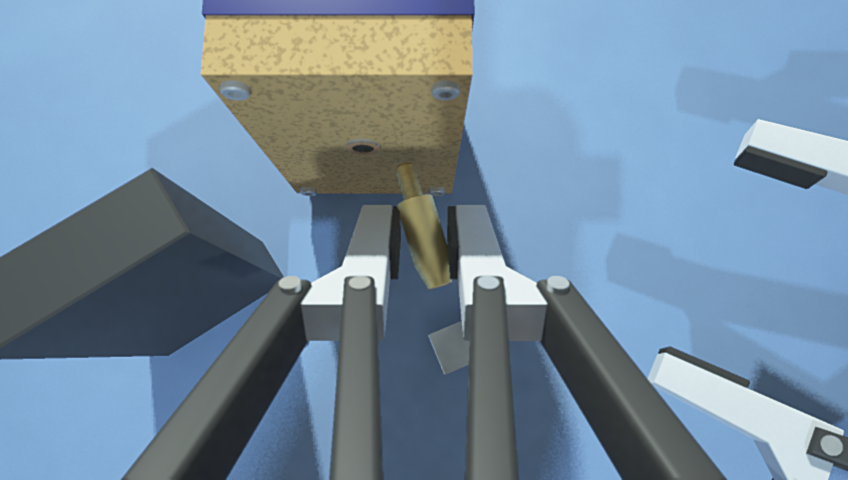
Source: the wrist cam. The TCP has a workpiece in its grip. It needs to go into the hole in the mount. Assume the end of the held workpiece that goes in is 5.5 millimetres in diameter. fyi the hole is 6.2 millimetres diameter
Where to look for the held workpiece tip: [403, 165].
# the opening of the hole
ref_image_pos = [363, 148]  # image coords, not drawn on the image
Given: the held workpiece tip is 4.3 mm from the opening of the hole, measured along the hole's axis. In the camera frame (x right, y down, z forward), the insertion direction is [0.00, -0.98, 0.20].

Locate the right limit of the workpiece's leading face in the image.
[410, 163]
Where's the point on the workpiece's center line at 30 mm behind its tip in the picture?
[434, 266]
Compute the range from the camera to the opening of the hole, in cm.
15.6 cm
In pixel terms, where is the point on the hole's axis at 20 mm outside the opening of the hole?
[361, 217]
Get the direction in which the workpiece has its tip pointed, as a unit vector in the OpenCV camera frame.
[-0.28, -0.95, 0.16]
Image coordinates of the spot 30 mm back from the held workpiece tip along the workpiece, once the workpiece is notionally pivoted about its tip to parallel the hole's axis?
[402, 270]
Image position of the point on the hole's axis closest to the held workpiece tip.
[362, 162]
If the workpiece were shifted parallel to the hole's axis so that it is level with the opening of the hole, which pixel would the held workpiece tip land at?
[403, 150]
